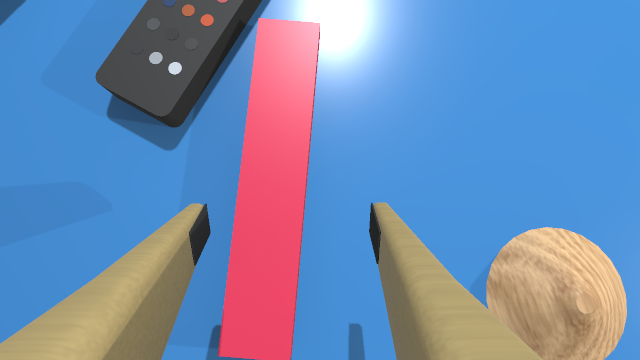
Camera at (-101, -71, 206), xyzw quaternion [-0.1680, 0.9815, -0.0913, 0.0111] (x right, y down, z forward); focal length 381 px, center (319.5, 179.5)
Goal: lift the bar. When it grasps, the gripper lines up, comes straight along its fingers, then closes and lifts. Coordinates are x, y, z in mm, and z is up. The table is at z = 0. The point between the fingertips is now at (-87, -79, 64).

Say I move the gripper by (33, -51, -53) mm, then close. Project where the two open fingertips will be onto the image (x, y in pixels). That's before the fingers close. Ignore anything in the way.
(216, 116) and (328, 115)

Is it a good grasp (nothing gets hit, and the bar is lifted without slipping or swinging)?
Yes
